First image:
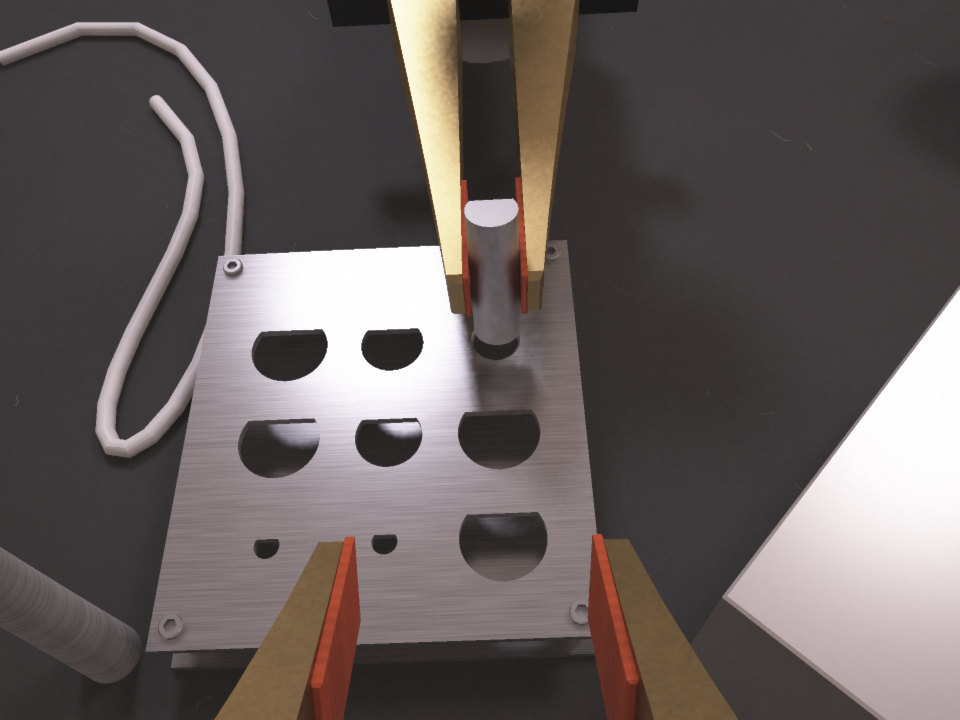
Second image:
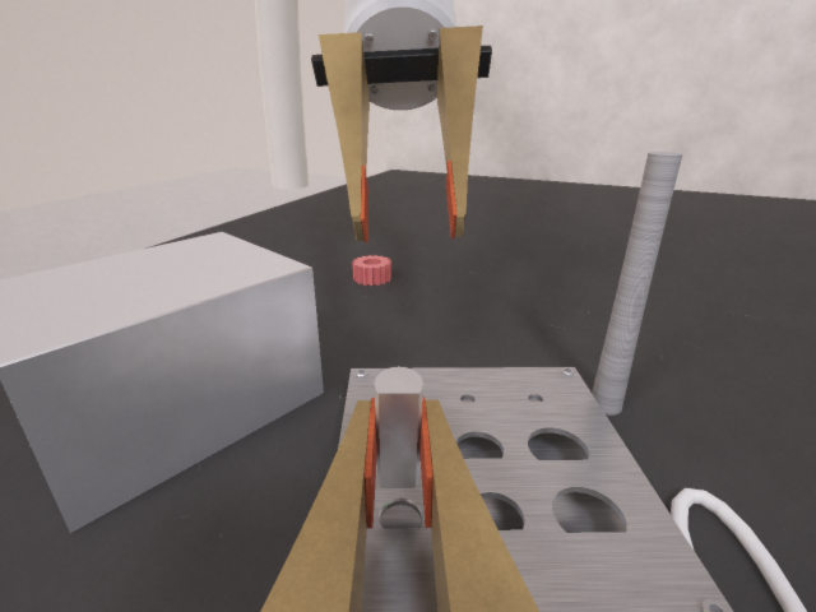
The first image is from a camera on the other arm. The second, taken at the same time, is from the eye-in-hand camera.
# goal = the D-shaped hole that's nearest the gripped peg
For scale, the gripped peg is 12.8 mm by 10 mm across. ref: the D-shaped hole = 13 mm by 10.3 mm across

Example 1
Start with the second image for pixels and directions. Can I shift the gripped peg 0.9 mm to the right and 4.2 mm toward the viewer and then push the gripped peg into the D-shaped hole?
Not yet. Tilt the gripped peg's top 9.0° away from the viewer, pivoting on its tip. Then make that move, and guide it straight in.
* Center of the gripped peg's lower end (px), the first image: (497, 327)
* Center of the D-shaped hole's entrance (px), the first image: (495, 339)
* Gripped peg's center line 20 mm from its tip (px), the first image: (494, 273)
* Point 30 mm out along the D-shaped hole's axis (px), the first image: (492, 274)
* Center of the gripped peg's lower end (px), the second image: (398, 477)
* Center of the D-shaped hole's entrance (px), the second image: (400, 516)
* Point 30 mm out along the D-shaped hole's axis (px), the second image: (400, 442)
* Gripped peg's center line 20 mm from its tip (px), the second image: (398, 435)
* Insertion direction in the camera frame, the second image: [0.00, 0.91, 0.42]
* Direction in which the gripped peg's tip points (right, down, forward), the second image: [-0.01, 0.83, 0.56]
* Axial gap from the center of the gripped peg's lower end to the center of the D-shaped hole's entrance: 12.1 mm
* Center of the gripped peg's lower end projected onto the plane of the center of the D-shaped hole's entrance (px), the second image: (398, 505)
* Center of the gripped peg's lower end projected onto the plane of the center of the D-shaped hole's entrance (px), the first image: (498, 351)

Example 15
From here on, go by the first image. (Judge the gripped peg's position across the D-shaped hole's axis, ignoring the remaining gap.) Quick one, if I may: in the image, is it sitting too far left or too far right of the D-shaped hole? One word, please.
right

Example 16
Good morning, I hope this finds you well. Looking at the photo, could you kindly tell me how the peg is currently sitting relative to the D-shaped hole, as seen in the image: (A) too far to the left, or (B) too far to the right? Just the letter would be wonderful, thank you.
B
